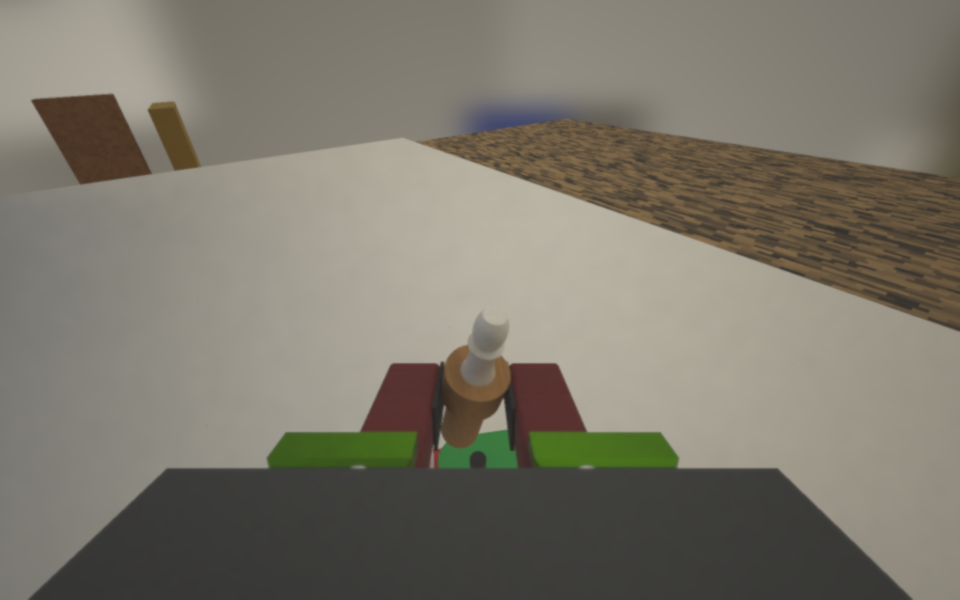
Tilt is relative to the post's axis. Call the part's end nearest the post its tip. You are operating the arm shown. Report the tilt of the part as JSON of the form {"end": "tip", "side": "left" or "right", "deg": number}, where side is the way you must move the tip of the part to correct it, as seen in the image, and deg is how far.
{"end": "tip", "side": "right", "deg": 10}
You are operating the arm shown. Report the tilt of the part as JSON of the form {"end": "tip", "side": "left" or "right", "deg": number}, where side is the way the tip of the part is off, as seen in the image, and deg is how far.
{"end": "tip", "side": "left", "deg": 10}
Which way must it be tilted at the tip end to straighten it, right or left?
right
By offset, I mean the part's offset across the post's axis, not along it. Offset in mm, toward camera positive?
-2 mm
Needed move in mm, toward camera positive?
2 mm
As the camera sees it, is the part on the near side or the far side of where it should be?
the far side
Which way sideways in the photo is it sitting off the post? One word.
left
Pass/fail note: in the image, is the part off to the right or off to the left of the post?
Off to the left
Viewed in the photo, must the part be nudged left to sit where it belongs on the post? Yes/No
No
